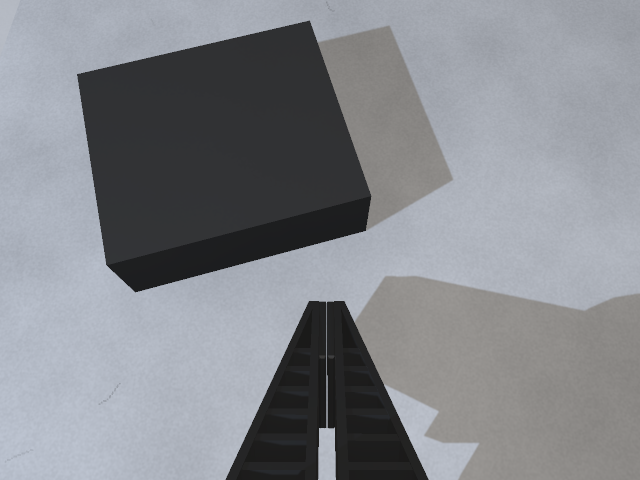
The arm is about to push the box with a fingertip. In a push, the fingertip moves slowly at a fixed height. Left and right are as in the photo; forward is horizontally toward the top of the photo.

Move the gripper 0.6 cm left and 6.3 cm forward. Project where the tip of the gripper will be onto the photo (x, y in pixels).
(305, 105)

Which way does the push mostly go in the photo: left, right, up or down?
up

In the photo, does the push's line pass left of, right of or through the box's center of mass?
Right of it

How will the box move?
It slides, and turns counterclockwise by about 45° (seen from above).

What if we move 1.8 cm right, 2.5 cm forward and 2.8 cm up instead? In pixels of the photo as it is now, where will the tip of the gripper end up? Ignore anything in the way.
(414, 184)

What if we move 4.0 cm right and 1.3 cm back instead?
(506, 392)

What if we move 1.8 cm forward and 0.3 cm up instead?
(326, 257)

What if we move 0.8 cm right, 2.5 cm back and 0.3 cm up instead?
(367, 449)

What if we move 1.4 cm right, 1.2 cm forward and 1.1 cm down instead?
(381, 296)

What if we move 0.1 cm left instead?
(323, 334)
